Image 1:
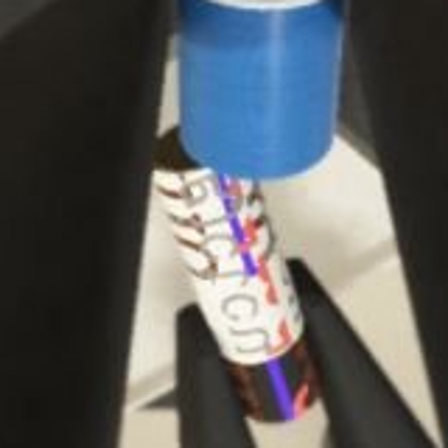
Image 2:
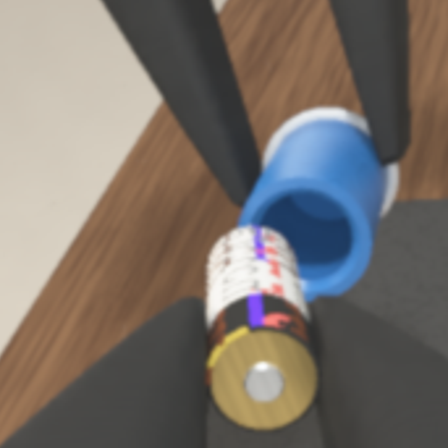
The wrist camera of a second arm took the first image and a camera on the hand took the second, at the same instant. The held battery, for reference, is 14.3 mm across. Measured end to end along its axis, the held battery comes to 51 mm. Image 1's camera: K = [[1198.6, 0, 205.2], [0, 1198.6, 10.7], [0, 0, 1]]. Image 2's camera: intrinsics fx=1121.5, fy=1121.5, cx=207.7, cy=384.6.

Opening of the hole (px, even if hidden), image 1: (256, 129)
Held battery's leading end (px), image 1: (194, 142)
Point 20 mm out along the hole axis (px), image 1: (253, 233)
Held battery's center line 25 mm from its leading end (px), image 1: (239, 274)
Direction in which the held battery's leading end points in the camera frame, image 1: [-0.28, -0.85, -0.44]
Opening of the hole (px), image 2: (303, 241)
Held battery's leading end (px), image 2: (252, 269)
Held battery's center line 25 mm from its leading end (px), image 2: (257, 316)
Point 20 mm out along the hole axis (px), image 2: (281, 297)
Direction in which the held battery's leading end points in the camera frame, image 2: [0.01, -0.37, 0.93]
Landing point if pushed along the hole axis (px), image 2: (256, 260)
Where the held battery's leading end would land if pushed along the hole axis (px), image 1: (194, 124)
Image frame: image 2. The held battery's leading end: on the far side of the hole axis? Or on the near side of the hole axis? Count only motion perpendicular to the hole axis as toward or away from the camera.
Far side
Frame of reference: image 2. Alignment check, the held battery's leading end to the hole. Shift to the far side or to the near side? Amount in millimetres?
7 mm to the near side
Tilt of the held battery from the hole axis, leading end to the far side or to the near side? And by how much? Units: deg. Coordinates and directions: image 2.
15° to the far side
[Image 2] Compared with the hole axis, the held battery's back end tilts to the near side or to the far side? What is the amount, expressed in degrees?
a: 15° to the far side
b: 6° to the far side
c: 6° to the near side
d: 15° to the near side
d
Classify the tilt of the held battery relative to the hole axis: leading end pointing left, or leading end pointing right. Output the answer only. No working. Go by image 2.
Left
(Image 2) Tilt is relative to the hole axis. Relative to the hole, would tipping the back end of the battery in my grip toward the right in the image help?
No
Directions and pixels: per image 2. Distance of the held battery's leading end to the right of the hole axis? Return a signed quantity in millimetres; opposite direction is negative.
-6
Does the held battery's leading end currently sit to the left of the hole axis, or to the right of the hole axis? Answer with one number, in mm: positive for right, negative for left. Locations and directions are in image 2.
-6
